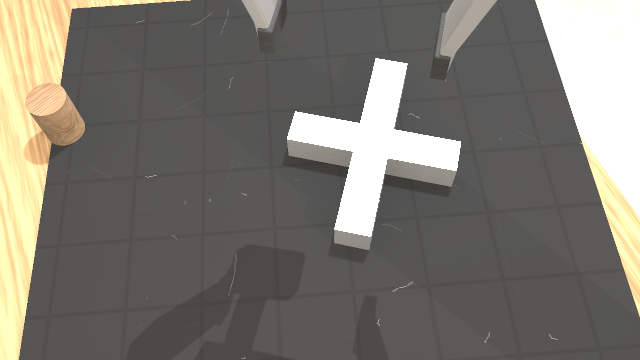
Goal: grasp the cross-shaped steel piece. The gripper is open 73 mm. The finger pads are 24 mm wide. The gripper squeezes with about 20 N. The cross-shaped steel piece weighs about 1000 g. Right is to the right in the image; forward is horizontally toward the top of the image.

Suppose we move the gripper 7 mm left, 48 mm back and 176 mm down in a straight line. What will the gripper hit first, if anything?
The table
